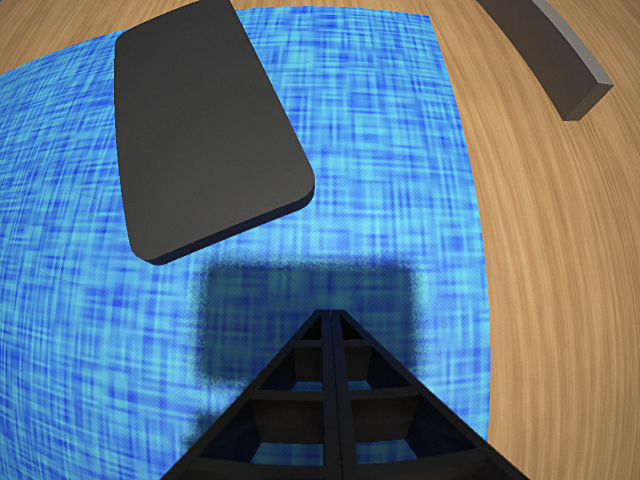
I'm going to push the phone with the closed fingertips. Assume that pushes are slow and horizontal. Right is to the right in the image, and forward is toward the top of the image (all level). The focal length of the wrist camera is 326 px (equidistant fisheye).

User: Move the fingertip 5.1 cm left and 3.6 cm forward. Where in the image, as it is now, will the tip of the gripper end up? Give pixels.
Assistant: (176, 207)

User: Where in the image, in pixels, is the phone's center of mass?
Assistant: (186, 90)

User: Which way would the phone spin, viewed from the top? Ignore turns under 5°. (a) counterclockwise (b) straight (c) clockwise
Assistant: c

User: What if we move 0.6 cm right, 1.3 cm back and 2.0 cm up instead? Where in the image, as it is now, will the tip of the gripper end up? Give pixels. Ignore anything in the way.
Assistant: (358, 372)

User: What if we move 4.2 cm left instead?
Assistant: (192, 316)

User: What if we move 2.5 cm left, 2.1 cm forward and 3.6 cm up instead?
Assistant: (212, 205)
